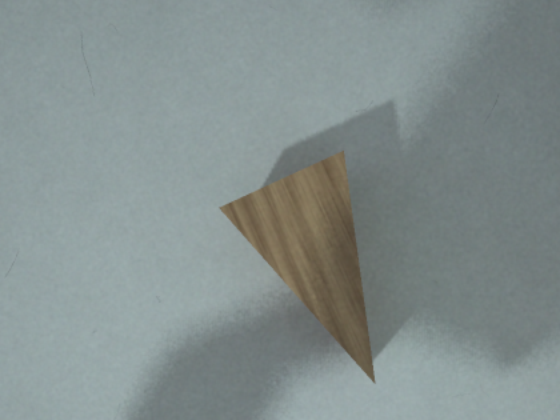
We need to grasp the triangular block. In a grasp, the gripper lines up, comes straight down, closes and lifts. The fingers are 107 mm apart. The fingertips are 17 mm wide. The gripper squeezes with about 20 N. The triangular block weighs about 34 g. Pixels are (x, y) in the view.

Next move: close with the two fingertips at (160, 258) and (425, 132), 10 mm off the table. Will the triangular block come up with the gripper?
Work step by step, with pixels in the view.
Way in: clear.
The fingers overlap it by 27 mm from their tips.
Width at the pads: 42 mm
Once gripped, the pads press on it head-on.
Weight: about 34 g
Center of mass: (316, 249), 21 mm horizontally from the middle of where it's gripped
The pads can hold that.
Answer: Yes
